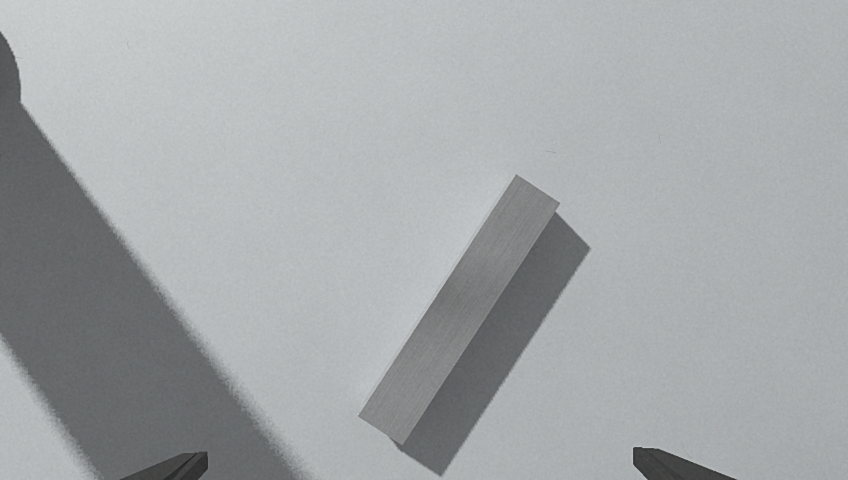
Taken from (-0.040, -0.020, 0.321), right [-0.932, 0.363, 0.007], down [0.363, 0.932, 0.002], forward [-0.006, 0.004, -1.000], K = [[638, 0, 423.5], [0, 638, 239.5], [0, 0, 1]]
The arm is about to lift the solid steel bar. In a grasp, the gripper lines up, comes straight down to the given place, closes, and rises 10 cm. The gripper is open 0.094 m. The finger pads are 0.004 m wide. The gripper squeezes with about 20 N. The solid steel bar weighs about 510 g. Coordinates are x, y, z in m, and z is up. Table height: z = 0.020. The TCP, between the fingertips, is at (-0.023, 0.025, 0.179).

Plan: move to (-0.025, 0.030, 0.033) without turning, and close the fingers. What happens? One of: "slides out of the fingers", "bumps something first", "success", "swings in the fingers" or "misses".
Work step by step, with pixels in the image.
Open fingertips: (325, 356) and (533, 354)
Their height above the table: 0.013 m
Way in: clear.
The fingers overlap it by 0.009 m from their tips.
Width at the pads: 0.029 m
Once gripped, the pads press on it about 30° from head-on.
Weight: about 510 g
Center of mass: (457, 306), 0.026 m horizontally from the middle of where it's gripped
That's more twist than the pads can resist.
Answer: swings in the fingers
